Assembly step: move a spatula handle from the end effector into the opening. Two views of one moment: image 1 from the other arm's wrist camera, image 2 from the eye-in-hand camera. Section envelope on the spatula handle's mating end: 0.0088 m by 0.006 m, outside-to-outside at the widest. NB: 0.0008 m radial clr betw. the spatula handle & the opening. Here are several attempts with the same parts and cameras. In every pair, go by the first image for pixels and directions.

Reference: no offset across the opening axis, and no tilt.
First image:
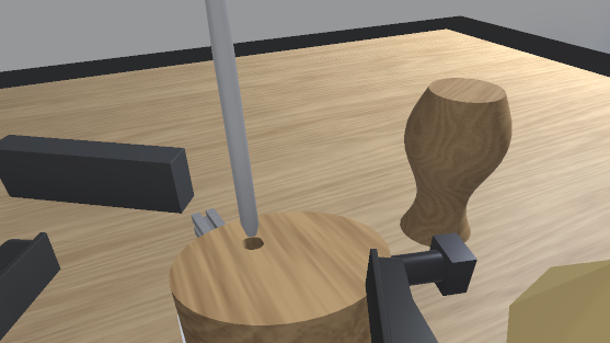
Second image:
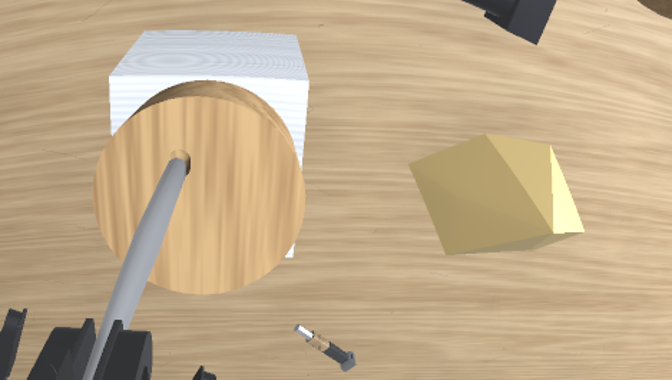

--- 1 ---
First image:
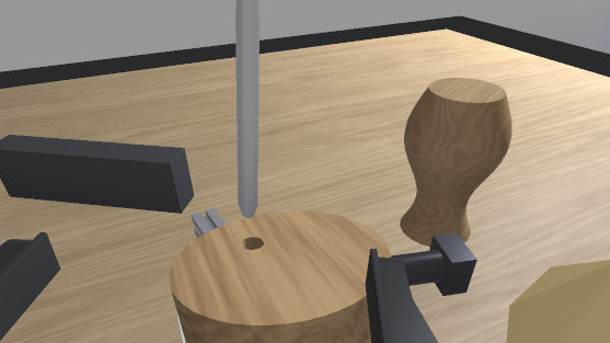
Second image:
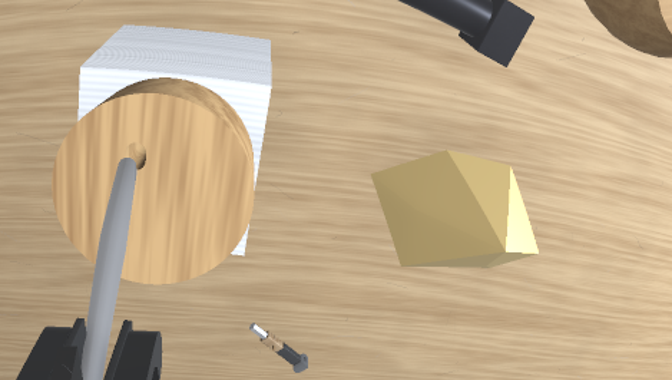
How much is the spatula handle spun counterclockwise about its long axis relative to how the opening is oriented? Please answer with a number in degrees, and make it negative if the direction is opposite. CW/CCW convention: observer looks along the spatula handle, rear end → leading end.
6

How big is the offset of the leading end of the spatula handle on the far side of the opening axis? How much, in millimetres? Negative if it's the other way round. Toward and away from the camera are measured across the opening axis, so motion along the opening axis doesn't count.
0

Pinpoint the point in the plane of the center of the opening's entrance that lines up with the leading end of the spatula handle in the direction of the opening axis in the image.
(252, 243)

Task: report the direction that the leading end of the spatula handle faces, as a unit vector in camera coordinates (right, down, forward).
[-0.06, 0.89, 0.45]

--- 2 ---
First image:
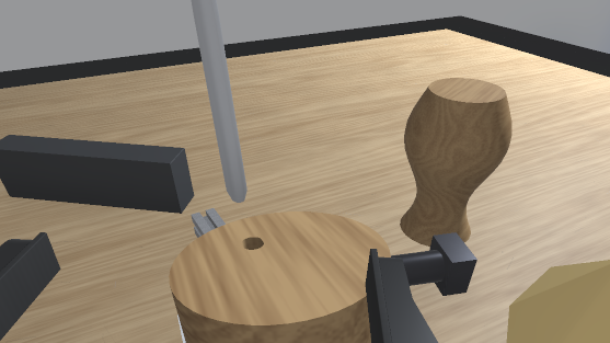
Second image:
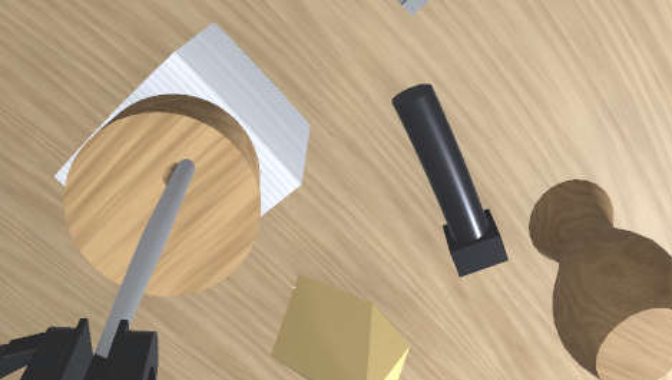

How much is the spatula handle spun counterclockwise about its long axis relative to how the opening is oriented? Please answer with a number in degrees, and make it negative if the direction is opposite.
22

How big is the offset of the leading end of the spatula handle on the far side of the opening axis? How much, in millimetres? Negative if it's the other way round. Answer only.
9

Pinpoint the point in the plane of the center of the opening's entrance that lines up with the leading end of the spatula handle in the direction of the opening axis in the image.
(244, 233)

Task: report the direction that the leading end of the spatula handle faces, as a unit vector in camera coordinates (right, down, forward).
[0.08, 0.85, 0.52]

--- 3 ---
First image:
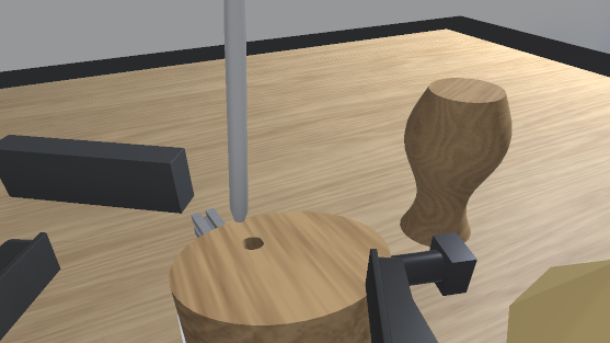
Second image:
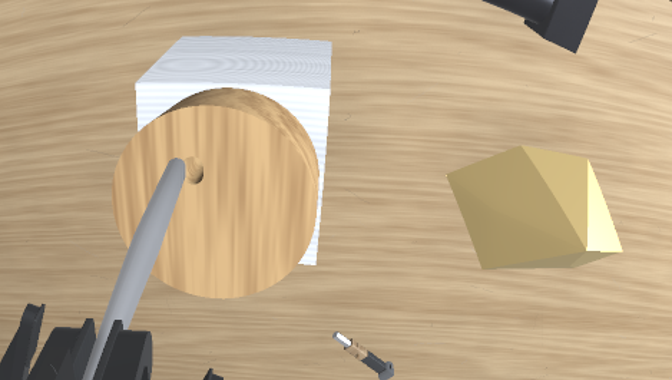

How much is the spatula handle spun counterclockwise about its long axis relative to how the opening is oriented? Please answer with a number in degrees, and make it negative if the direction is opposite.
-2

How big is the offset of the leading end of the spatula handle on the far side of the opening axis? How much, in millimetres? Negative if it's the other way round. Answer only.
3

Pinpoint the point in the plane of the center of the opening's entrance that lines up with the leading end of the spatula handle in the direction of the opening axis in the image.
(242, 240)

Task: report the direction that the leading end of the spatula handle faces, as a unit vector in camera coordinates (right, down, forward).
[-0.05, 0.89, 0.46]

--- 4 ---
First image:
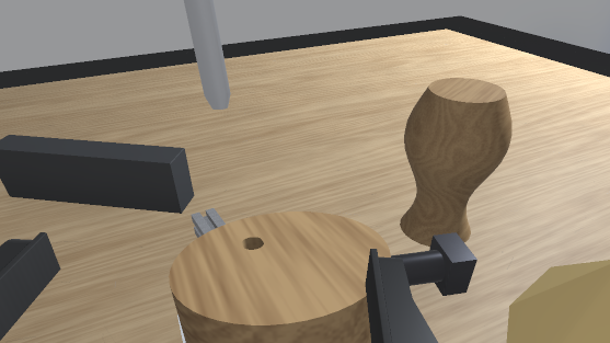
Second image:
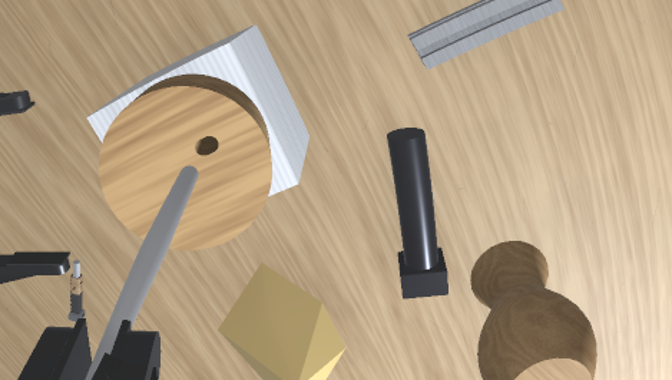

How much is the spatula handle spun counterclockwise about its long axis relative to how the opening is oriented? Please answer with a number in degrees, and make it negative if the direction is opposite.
34

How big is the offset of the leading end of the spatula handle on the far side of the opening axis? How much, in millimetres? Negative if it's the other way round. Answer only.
-1

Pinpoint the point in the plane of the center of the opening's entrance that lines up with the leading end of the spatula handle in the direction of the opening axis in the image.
(243, 246)

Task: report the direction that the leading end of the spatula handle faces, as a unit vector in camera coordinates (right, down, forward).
[0.10, 0.84, 0.53]

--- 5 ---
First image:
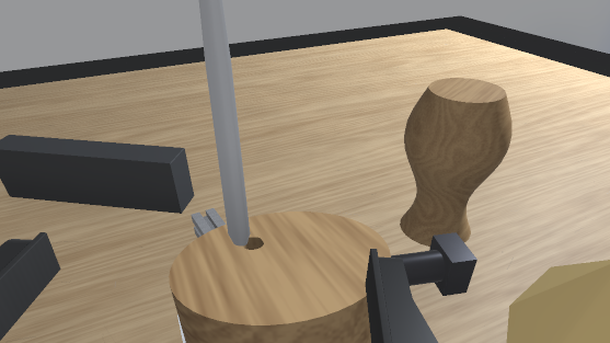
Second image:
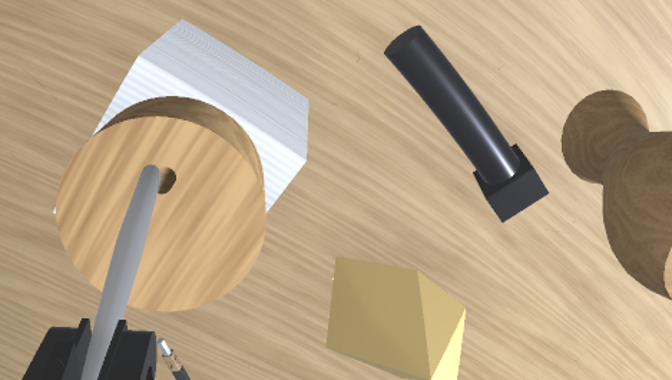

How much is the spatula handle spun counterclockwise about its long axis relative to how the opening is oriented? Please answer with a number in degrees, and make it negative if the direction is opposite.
31

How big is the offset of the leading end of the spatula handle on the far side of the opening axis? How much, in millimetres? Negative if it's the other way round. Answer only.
0

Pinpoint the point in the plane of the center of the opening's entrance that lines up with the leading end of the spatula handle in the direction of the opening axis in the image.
(240, 245)

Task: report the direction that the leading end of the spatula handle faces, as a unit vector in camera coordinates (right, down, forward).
[0.04, 0.90, 0.44]
